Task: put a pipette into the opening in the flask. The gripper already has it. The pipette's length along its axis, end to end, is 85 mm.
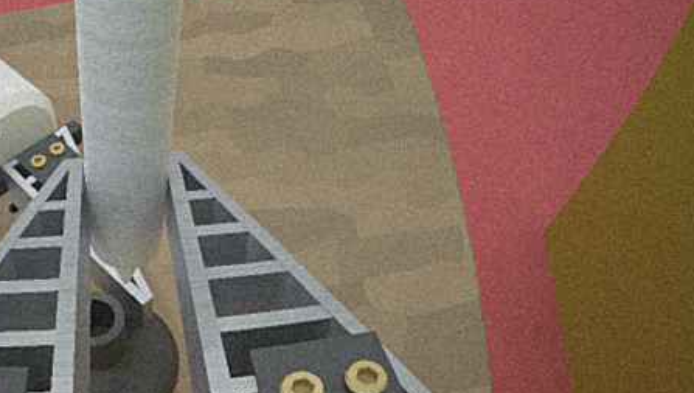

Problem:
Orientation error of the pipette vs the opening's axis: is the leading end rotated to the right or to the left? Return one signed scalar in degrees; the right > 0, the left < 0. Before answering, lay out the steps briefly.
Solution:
Leading end at (125, 280)
50 mm back along its center line: (127, 136)
If it were straight, that would be at (112, 137)
The difference has a component of 14.7 px to the right
At about 5.57 px/mm, that's 14.7 / 5.57 = 2.6 mm
Its rear end leans asin(2.6 / 50) = 3° that way, so its leading end points to the left
So: -3
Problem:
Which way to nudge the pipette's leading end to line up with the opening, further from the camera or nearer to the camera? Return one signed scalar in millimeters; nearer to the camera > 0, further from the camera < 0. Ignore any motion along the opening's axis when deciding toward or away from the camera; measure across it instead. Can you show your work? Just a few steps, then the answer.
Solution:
Leading end at (125, 280), opening at (93, 317)
Gap along the axis ≈ 12.0 mm
Pushed straight in, it lands at (127, 303)
Its miss has a component of 9.5 px further from the camera
Scale that way ≈ 3.32 px/mm
Offset = 9.5 / 3.32 = 2.9 mm
So: 2.9
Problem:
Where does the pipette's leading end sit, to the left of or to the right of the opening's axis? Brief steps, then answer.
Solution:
Leading end at (125, 280), opening at (93, 317)
Gap along the axis ≈ 12.0 mm
Pushed straight in, it lands at (127, 303)
Its miss has a component of 35.9 px to the right
Scale that way ≈ 3.8 px/mm
Offset = 35.9 / 3.8 = 9.4 mm
So: Right
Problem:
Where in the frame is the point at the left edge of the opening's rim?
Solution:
(72, 320)
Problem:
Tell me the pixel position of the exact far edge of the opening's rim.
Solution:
(91, 299)
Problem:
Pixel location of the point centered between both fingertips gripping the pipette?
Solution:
(125, 190)
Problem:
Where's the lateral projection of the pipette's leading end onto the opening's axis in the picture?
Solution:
(89, 295)
